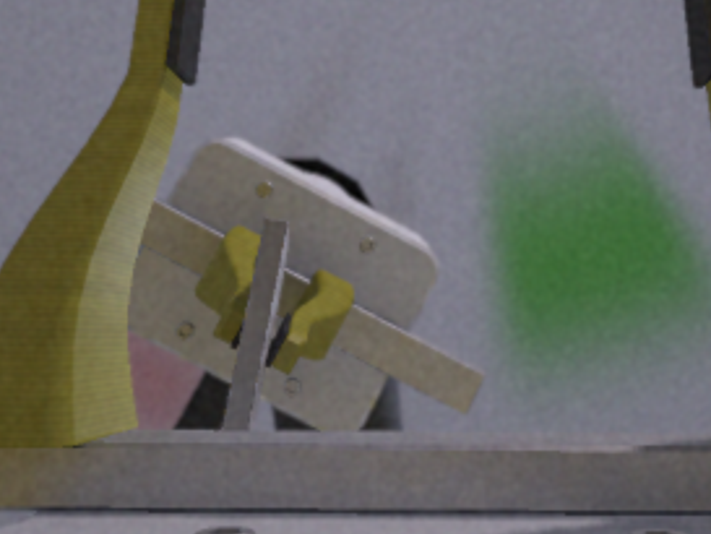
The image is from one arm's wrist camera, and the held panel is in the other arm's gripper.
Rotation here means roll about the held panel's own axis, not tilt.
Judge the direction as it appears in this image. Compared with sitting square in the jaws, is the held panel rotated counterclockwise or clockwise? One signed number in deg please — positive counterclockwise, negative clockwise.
+18
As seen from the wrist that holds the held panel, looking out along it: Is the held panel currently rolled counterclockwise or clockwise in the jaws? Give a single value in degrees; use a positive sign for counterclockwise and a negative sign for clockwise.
-18
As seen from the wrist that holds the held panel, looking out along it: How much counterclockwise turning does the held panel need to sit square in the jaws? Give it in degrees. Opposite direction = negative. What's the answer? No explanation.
+18
